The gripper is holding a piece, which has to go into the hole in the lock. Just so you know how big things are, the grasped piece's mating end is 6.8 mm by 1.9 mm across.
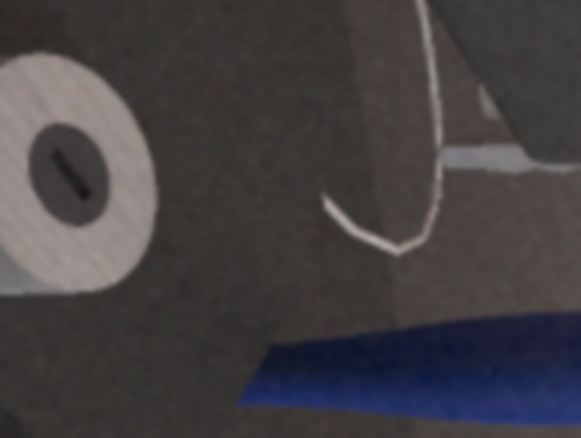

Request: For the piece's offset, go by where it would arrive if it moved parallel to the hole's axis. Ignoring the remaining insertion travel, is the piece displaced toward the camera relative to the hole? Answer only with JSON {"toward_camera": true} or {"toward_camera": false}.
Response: {"toward_camera": false}

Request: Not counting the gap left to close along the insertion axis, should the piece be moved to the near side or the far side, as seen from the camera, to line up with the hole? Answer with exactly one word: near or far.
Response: near

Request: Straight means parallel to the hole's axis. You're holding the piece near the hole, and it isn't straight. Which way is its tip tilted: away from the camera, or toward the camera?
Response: away

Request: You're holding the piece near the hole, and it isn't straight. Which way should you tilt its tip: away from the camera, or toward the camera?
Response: toward

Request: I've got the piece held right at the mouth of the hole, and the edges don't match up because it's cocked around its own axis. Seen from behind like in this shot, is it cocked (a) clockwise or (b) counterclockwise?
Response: b

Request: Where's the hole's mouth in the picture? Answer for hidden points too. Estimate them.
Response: (71, 175)

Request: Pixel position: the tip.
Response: (442, 156)

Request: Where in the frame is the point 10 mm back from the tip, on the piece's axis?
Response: (510, 153)

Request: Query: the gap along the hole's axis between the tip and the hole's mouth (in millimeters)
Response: 46.4

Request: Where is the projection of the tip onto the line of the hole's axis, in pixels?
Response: (423, 158)

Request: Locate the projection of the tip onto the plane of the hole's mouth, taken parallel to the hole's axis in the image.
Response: (101, 172)
